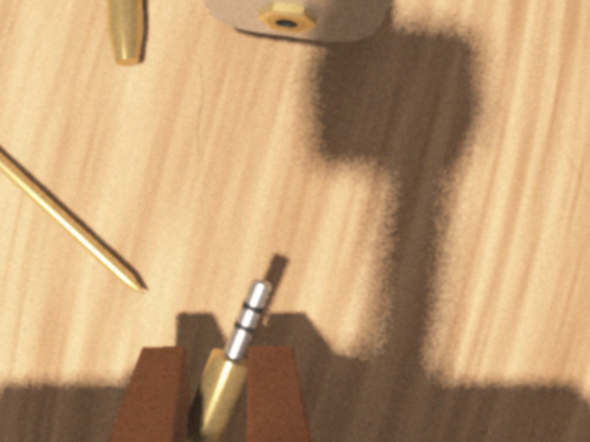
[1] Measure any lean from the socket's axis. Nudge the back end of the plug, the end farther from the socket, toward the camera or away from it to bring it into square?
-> Toward the camera

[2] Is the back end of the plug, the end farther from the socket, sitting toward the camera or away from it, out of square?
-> Away from it

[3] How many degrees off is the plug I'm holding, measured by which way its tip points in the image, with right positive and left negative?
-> 14°

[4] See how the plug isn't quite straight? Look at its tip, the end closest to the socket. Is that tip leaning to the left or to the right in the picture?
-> Right

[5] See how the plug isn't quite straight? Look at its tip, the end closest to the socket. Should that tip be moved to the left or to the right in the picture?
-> Left

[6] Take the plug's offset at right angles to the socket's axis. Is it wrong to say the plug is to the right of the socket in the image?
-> No

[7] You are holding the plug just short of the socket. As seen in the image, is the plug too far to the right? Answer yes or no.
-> Yes

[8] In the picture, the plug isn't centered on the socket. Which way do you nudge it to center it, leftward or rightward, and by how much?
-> Leftward, 1.9 mm

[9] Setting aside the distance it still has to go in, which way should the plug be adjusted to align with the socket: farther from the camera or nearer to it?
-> Nearer

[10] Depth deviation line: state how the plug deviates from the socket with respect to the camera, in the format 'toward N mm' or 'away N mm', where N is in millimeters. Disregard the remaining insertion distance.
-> away 1.2 mm

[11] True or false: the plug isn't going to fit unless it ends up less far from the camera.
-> True
